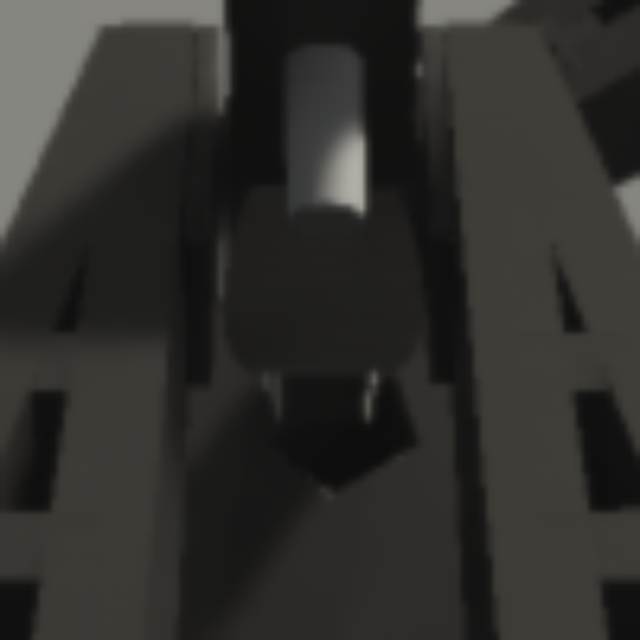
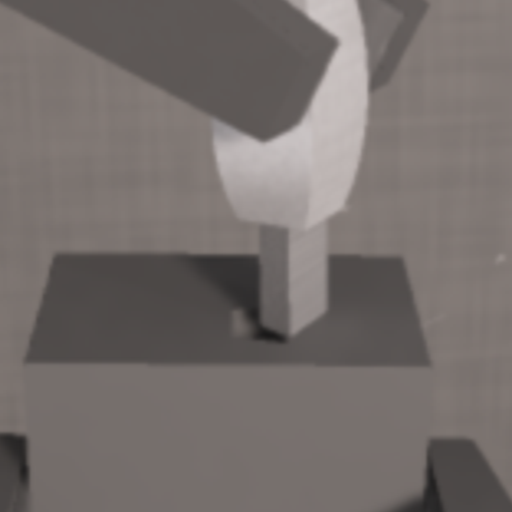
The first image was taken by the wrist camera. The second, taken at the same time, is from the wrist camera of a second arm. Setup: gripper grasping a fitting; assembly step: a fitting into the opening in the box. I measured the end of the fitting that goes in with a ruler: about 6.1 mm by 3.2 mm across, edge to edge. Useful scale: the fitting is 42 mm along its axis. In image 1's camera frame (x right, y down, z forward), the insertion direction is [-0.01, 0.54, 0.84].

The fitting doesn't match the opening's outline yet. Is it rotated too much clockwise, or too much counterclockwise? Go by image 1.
It's rotated too much clockwise.

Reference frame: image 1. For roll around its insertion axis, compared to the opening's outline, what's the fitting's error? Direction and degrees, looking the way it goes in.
Clockwise 31.3°

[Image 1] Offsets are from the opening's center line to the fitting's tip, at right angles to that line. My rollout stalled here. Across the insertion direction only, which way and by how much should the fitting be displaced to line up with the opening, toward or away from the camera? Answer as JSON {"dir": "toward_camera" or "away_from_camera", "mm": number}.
{"dir": "toward_camera", "mm": 2.2}

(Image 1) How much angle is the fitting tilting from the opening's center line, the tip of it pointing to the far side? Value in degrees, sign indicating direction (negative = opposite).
2.4

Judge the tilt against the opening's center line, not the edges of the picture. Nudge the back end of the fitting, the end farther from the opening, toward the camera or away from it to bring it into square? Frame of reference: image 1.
Away from it
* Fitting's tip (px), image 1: [321, 395]
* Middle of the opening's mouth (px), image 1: [352, 437]
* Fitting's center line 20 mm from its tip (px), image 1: [321, 205]
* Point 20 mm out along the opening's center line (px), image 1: [356, 235]
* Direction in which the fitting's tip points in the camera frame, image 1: [-0.01, 0.51, 0.86]
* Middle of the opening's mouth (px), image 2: [258, 323]
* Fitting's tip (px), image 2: [291, 320]
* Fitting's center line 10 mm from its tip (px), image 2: [290, 201]
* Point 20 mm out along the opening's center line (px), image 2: [263, 76]
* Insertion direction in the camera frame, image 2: [-0.01, 0.88, 0.47]
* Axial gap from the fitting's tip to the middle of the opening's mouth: 0.2 mm
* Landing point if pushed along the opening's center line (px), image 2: [291, 323]
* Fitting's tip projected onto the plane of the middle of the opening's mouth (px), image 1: [321, 397]

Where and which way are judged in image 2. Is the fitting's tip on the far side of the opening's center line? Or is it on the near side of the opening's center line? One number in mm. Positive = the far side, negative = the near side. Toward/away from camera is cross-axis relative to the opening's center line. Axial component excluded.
0.2

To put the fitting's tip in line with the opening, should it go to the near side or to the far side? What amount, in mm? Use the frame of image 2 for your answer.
Near side, 0.2 mm

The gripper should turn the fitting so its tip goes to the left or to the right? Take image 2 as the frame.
So the tip goes to the left.
